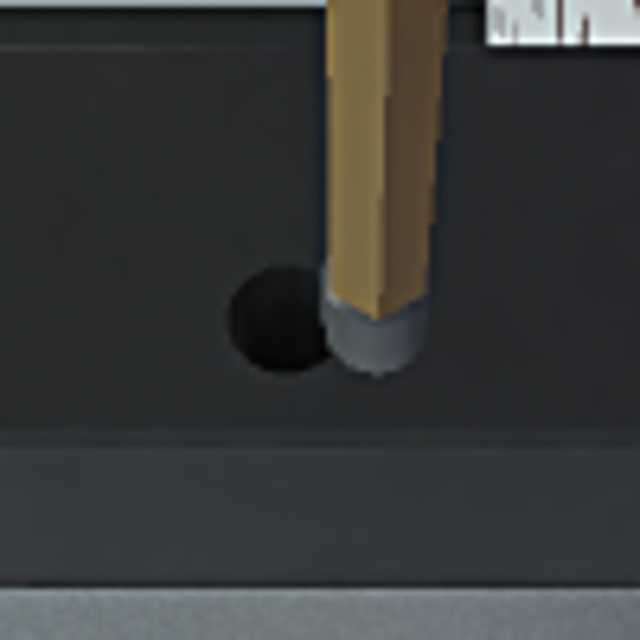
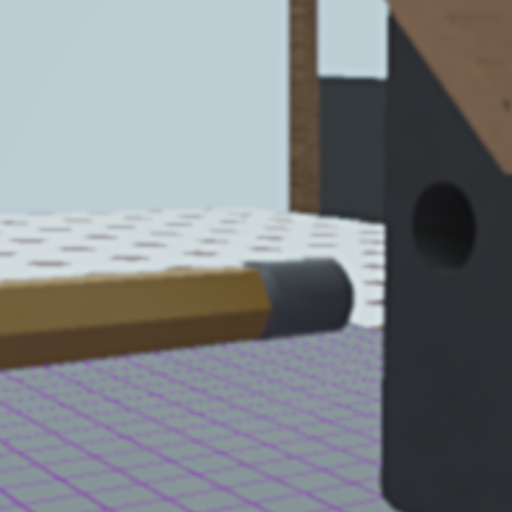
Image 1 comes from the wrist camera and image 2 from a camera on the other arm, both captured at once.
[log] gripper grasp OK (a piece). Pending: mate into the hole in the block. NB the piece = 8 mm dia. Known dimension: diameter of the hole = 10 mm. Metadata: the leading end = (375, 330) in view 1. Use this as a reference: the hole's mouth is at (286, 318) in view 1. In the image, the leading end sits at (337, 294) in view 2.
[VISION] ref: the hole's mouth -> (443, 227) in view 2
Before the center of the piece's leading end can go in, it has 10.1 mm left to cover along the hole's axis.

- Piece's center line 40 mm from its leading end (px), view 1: (383, 75)
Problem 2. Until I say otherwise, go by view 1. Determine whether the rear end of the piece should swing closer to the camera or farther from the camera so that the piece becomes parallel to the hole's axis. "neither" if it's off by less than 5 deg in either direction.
neither
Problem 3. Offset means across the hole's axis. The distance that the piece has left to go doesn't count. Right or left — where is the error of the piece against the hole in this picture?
Right
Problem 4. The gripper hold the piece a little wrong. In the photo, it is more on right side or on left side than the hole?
Right side
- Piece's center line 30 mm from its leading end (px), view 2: (60, 319)
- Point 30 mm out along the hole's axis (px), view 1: (276, 150)
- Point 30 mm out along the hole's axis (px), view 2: (198, 236)
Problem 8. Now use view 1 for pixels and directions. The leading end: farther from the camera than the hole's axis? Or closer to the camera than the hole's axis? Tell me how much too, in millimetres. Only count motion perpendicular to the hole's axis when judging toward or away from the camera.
Closer, 5 mm
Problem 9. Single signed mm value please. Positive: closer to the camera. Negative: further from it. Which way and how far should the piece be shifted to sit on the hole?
-5
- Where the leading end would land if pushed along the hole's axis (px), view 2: (408, 288)
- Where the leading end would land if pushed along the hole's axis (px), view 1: (374, 378)
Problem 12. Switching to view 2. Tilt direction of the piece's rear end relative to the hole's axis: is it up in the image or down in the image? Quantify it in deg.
0 deg
